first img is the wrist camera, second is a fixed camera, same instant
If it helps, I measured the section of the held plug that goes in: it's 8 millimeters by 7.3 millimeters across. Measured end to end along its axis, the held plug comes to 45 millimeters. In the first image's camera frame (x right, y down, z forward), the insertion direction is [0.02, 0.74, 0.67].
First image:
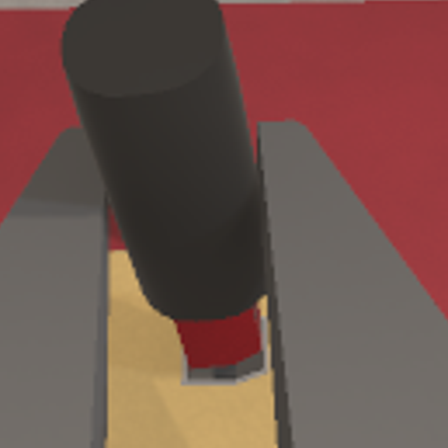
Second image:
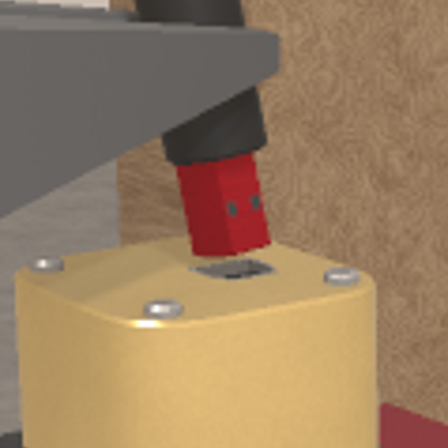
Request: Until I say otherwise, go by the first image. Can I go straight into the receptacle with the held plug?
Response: Not yet. Swing the held plug's back end 8 degrees to the right and 6 degrees away from the viewer, pivoting on its tip. Twist it 2 degrees clockwise, as seen from its back end. Then push it straight in.
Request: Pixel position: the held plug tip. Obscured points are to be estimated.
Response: (224, 330)
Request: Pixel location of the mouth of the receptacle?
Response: (225, 344)
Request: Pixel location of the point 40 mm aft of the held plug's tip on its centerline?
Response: (153, 77)
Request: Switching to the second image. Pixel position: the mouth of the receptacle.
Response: (237, 269)
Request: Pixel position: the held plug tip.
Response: (236, 250)
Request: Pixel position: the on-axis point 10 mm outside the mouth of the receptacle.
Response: (234, 190)
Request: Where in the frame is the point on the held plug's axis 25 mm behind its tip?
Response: (196, 49)
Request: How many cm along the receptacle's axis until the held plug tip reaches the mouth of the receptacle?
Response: 0.25 cm
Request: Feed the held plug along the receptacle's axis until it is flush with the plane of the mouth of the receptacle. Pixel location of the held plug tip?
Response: (236, 269)
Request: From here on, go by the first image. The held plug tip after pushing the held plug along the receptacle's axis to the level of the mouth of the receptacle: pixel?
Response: (224, 344)
